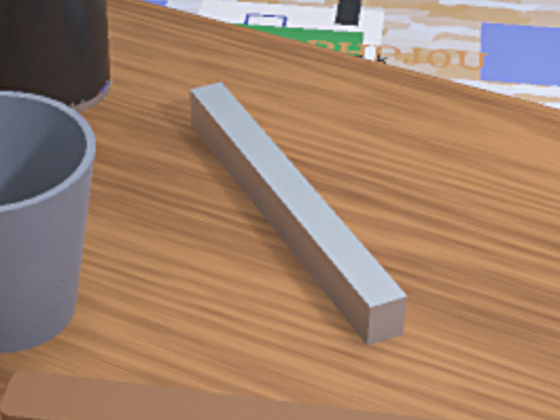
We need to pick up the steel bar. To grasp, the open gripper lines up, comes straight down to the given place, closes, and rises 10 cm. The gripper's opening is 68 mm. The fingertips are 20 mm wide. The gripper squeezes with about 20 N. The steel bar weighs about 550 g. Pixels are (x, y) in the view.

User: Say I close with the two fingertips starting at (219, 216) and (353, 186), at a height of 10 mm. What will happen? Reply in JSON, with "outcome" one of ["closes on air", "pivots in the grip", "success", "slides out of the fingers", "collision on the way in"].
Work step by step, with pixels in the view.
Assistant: Way in: clear.
The fingers overlap it by 12 mm from their tips.
Width at the pads: 18 mm
Once gripped, the pads press on it head-on.
Weight: about 550 g
Center of mass: (287, 201), 1 mm horizontally from the middle of where it's gripped
The pads can hold that.
Answer: {"outcome": "success"}
